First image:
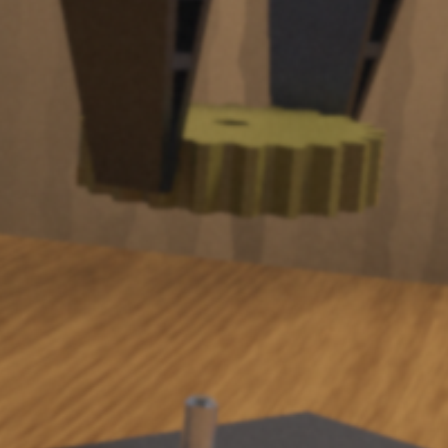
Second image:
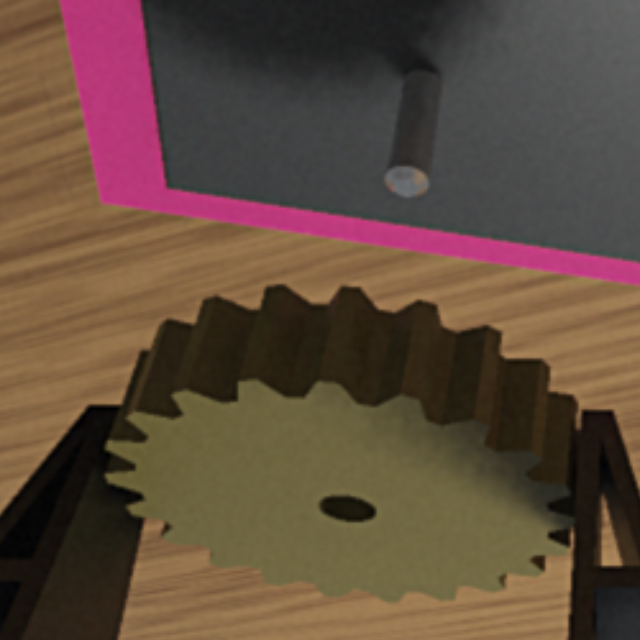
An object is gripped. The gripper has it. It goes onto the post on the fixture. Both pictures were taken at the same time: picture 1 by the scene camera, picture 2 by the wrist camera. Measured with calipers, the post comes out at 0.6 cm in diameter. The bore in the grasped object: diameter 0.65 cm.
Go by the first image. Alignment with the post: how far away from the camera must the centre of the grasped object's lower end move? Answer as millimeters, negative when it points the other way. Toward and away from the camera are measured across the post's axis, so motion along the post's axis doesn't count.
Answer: +0.5
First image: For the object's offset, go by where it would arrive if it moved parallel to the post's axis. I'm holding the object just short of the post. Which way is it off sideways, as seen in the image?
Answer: Right.
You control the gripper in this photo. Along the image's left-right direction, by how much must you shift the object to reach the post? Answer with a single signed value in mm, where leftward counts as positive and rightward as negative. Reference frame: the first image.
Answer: +0.7 mm
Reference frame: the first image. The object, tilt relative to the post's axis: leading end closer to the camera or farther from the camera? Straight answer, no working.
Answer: farther
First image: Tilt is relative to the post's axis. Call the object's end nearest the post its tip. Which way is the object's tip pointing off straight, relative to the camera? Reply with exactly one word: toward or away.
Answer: away
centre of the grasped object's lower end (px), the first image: (225, 189)
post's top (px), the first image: (202, 396)
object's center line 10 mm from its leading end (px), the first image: (230, 132)
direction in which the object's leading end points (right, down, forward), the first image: [-0.04, 0.96, 0.26]
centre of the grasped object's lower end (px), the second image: (366, 420)
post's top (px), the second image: (405, 187)
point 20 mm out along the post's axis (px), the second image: (385, 303)
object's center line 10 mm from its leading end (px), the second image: (350, 495)
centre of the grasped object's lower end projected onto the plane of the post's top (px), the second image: (406, 192)
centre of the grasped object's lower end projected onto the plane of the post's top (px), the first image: (205, 397)
